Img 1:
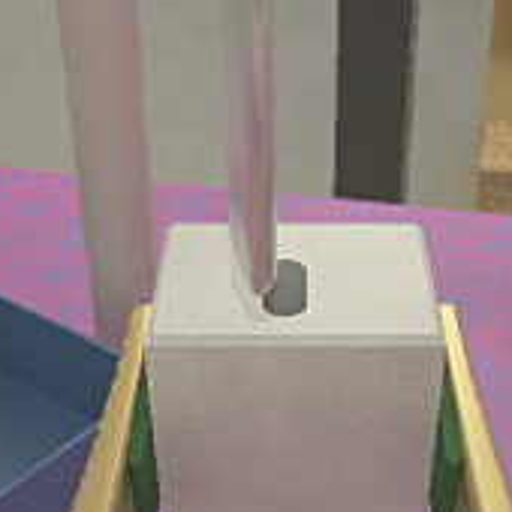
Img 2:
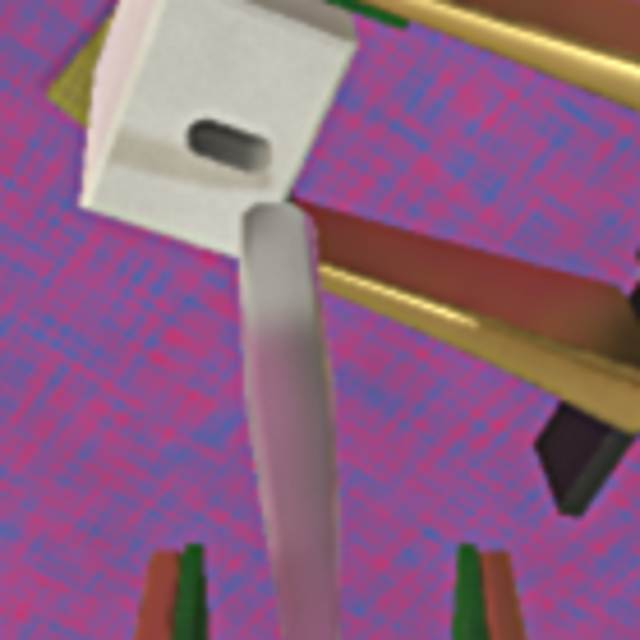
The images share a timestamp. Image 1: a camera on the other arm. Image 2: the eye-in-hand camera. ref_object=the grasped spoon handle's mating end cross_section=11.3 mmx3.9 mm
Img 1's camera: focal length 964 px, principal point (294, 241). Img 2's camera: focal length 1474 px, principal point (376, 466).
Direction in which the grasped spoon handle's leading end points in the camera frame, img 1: [0.00, 0.83, 0.55]
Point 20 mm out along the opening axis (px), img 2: (233, 215)
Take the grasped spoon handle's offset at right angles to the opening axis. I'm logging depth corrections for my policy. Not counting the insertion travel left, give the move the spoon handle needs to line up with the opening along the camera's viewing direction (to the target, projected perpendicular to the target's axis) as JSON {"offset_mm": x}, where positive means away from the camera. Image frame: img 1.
{"offset_mm": 8.1}
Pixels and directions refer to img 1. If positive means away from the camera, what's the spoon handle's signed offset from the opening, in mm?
-8.1 mm
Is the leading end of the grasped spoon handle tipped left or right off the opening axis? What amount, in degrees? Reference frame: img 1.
0°
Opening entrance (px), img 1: (285, 287)
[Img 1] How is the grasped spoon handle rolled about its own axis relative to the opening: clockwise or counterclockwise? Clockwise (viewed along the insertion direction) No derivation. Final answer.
Counterclockwise
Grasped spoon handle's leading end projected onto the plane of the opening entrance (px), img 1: (255, 323)
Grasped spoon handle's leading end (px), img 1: (253, 281)
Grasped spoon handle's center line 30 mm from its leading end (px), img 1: (247, 64)
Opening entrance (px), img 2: (230, 146)
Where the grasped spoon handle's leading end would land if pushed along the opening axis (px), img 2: (271, 186)
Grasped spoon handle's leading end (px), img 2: (273, 209)
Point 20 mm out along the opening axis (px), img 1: (284, 161)
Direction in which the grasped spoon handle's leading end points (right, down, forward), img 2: [-0.10, -0.64, 0.76]
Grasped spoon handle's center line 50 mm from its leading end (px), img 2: (292, 417)
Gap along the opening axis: 7.0 mm
